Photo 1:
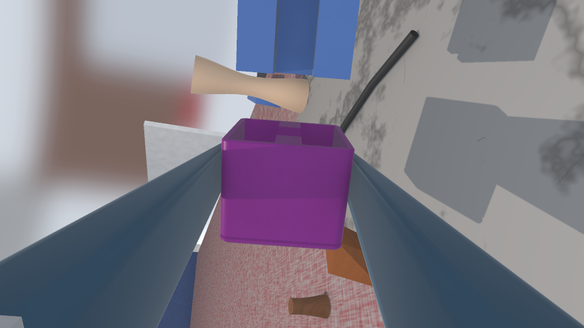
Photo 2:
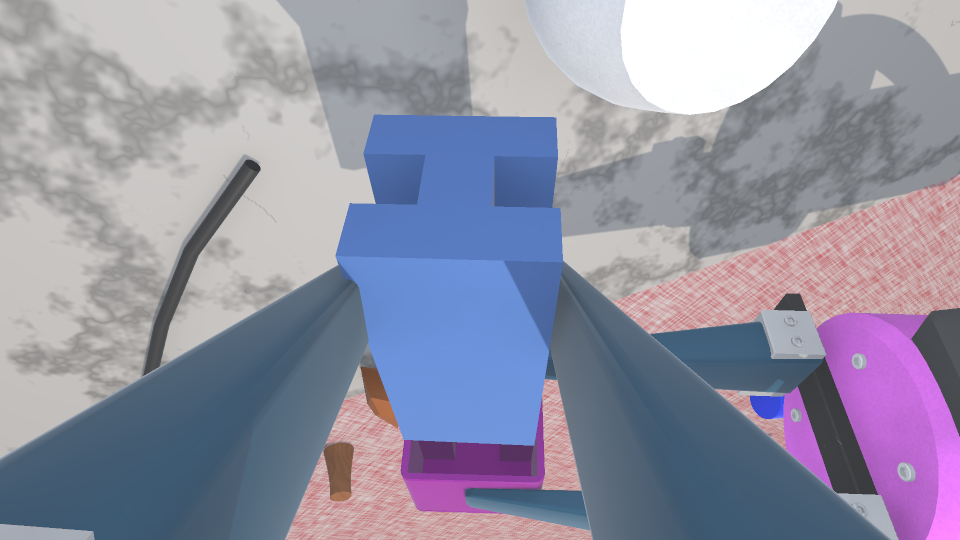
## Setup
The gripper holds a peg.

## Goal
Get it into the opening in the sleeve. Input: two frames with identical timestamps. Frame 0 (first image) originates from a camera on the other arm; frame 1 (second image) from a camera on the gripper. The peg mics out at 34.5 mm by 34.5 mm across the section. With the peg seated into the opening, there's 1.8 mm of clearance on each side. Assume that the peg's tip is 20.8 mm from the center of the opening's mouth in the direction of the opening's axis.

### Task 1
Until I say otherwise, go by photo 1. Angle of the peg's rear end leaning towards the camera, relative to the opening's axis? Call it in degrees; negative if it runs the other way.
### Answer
0
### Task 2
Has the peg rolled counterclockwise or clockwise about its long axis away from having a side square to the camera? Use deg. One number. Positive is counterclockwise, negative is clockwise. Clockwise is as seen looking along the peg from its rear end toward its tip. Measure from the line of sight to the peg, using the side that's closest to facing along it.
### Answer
-1
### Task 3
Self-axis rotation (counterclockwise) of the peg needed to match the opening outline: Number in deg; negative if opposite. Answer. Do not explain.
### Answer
+1
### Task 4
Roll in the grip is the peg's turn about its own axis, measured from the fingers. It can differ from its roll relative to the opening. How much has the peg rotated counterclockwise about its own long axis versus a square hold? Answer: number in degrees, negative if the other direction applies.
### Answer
0
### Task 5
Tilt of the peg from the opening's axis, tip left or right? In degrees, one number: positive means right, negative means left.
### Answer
0
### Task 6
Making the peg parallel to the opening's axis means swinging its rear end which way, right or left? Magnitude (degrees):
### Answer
0°
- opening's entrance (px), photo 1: (289, 131)
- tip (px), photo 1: (294, 73)
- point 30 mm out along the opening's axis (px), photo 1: (295, 45)
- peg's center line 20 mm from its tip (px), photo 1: (298, 11)
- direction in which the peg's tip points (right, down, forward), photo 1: [-0.08, 0.95, 0.30]
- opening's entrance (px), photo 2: (474, 412)
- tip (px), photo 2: (472, 382)
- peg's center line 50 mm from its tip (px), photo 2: (464, 277)
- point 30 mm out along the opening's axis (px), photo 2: (471, 367)
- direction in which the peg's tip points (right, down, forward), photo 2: [0.02, 0.61, 0.80]
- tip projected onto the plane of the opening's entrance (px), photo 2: (474, 411)
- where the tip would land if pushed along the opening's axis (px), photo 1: (289, 131)
